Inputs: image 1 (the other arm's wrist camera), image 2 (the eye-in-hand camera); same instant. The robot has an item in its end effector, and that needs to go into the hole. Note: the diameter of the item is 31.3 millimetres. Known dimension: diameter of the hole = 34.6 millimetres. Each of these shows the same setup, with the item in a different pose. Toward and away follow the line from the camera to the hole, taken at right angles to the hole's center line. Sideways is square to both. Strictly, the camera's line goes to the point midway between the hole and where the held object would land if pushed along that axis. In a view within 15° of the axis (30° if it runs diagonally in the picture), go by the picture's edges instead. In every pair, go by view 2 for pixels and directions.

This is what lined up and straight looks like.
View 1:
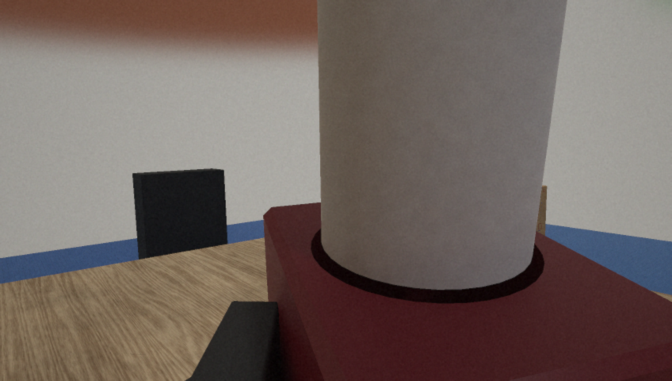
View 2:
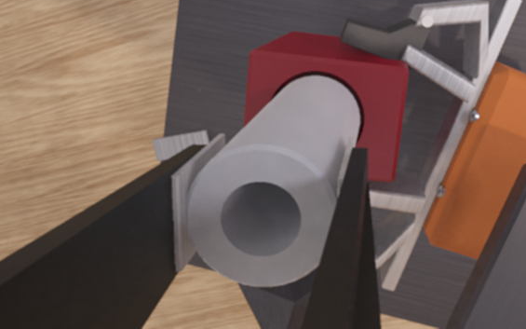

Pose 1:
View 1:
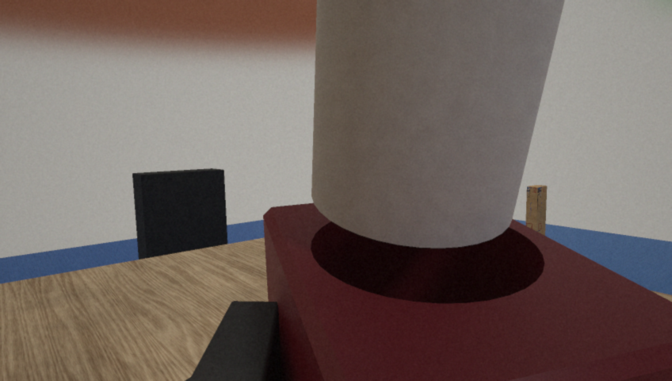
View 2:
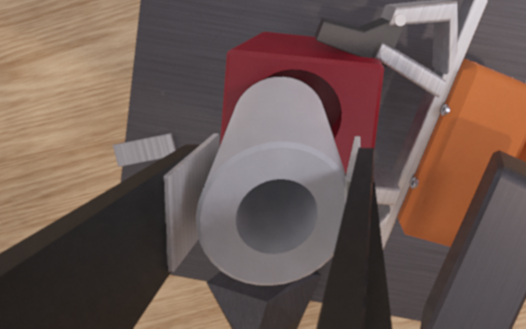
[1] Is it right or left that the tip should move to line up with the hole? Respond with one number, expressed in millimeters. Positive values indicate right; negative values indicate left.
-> 4
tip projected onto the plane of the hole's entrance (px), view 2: (282, 115)
